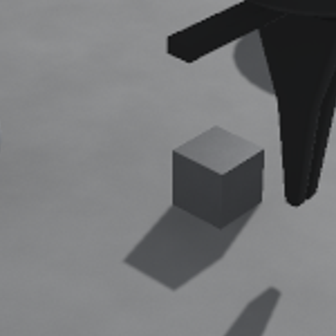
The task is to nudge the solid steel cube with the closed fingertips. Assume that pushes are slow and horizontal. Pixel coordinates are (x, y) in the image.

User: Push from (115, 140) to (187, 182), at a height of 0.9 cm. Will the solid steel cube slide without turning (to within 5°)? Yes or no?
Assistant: No
